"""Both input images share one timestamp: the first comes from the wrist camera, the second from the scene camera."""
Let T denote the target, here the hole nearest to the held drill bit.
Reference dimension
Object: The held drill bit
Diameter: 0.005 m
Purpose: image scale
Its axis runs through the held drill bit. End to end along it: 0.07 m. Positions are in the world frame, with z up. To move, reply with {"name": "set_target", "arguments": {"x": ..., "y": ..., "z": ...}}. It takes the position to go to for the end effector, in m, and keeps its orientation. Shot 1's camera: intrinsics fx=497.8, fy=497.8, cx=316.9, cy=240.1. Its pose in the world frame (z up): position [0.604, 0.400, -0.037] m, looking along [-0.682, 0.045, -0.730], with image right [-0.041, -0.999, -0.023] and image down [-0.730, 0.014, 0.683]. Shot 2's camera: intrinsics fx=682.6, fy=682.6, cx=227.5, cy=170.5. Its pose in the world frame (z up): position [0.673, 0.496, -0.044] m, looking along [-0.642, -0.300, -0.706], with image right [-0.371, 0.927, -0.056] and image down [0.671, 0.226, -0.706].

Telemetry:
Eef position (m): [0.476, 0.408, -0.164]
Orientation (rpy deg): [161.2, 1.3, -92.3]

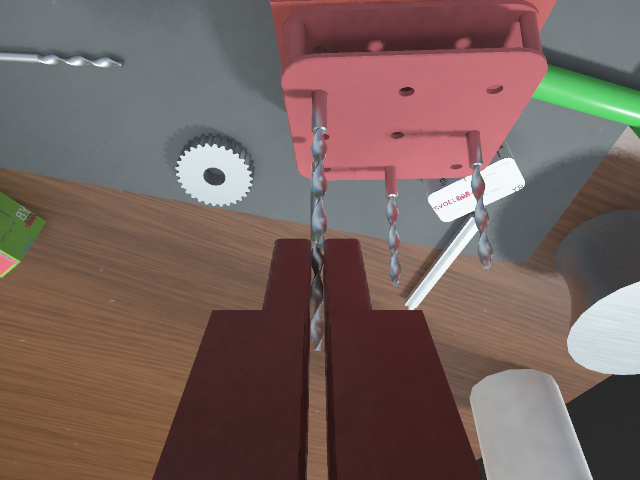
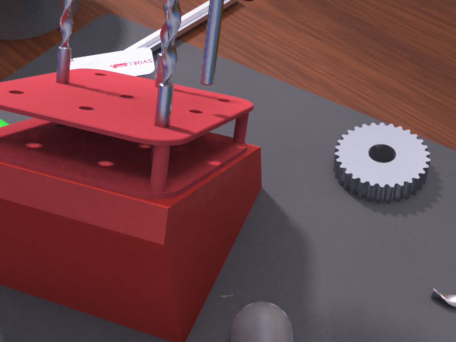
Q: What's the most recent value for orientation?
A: [161.2, 1.3, -92.3]

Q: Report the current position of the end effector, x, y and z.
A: [0.476, 0.408, -0.164]
